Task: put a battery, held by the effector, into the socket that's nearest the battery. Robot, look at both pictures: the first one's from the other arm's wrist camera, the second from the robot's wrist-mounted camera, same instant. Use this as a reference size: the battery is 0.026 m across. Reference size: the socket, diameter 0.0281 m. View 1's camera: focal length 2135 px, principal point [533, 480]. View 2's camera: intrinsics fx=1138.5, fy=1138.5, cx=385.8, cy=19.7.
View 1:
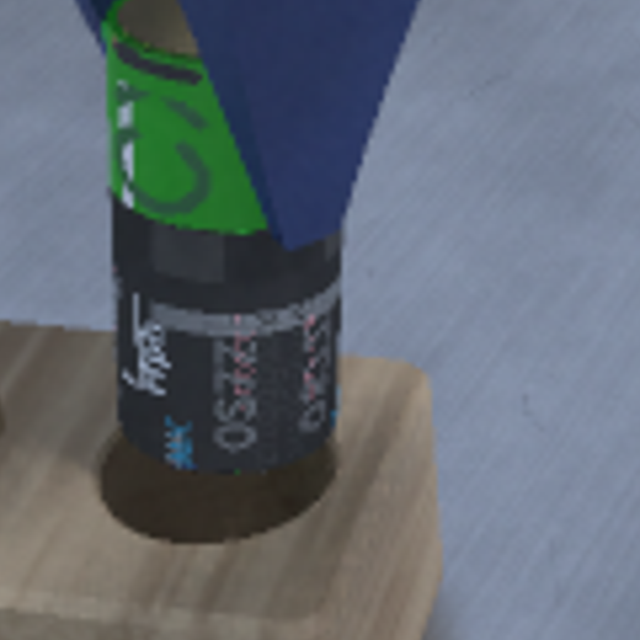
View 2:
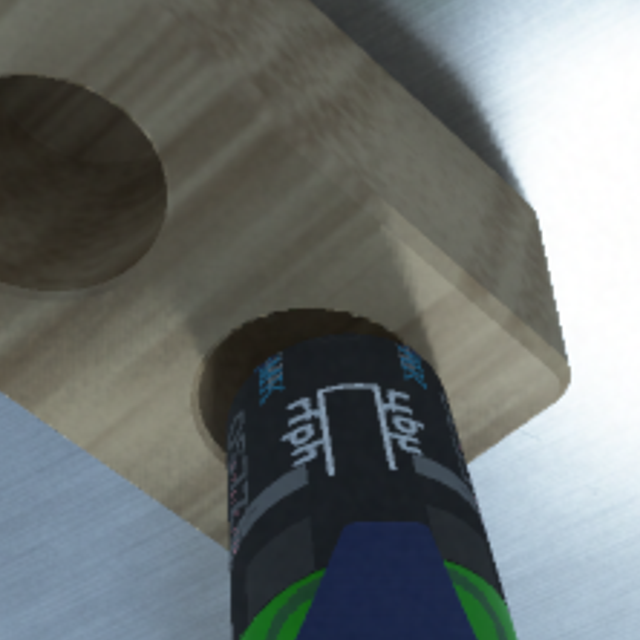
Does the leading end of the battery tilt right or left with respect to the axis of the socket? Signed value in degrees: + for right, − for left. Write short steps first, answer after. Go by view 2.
Leading end at [338, 423]
10 mm back along its center line: [348, 487]
If it were straight, that would be at [334, 491]
The difference has a component of 13.4 px right
At about 9.22 px/mm, that's 13.4 / 9.22 = 1.5 mm
Its back end leans asin(1.5 / 10) = 9° that way, so its leading end points left
Answer: -9
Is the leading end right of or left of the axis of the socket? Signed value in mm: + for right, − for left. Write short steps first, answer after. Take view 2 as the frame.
Leading end at [338, 423], socket at [313, 406]
Gap along the axis ≈ 4.5 mm
Pushed straight in, it lands at [339, 395]
Its miss has a component of 25.4 px right
Scale that way ≈ 8.32 px/mm
Offset = 25.4 / 8.32 = 3.1 mm
Answer: +3.1
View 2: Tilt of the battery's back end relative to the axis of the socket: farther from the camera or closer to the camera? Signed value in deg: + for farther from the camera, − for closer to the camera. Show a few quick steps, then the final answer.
If it were straight, the battery would be seen about 44° from end-on
It's seen about 42° from end-on
Its back end leans 44 - 42 = 2° closer to the camera, so its leading end points farther from the camera
Answer: -2
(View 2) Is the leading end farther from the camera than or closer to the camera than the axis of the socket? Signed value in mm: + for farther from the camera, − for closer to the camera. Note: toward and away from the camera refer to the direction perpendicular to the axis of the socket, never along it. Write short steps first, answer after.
View 2: leading end at [338, 423], socket at [313, 406]
View 1: leading end at [228, 417], socket at [215, 463]
Let g be the gap along the axis, d the offset away from view 2's camera, and s the offset to the right in view 2
s ≈ 3.1 mm
In view 2 it looks 1.7 mm out along the axis: 0.69 g + 0.72 d - 0.01 s = 1.7
In view 1 it looks 5.2 mm out along the axis: 0.79 g - 0.58 d + 0.2 s = 5.2
Solving: g = 4.4 mm, d = -1.9 mm
Answer: -1.9
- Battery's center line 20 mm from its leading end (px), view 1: [228, 268]
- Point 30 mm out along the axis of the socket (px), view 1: [183, 252]
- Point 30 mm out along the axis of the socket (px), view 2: [295, 631]
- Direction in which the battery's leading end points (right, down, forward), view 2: [-0.15, -0.38, 0.91]
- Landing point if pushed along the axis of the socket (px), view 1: [232, 447]
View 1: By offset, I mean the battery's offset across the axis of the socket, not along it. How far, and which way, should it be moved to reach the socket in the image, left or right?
2.3 mm left
